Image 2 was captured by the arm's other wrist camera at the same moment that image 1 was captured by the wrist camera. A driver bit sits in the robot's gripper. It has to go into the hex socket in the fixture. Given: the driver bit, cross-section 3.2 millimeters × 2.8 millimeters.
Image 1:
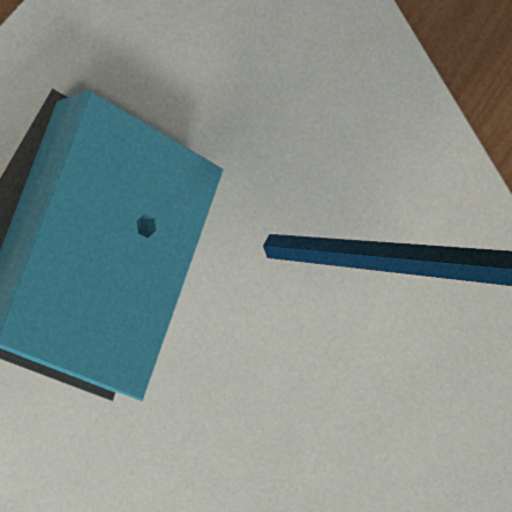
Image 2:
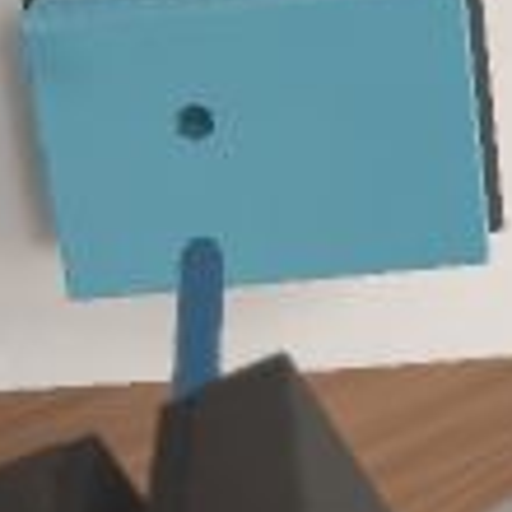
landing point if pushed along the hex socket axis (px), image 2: (228, 118)
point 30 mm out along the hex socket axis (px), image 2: (158, 276)
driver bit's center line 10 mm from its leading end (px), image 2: (199, 315)

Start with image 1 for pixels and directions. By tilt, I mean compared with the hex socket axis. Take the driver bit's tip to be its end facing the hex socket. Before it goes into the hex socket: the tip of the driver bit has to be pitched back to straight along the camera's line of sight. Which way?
Toward the lens

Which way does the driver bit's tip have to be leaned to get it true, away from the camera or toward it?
Toward
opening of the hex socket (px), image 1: (146, 225)
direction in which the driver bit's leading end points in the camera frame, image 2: [-0.01, -0.34, 0.94]
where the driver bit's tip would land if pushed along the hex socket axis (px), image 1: (139, 244)
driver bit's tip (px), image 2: (202, 253)
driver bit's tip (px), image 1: (272, 246)

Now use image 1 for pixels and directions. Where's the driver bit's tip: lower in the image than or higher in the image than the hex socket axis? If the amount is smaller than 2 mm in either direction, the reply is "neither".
lower

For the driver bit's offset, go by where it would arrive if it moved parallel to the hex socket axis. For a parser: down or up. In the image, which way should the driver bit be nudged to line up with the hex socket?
up
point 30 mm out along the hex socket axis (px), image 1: (301, 221)
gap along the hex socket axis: 27 mm
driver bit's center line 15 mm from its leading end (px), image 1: (381, 256)
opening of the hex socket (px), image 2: (194, 122)

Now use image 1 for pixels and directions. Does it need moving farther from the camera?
Yes.

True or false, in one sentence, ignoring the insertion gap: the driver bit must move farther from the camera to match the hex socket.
True, it must move farther from the camera.

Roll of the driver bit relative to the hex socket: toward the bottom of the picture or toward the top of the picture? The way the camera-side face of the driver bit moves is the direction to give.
down

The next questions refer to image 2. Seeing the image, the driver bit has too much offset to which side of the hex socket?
The right

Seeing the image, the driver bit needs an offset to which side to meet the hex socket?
The left
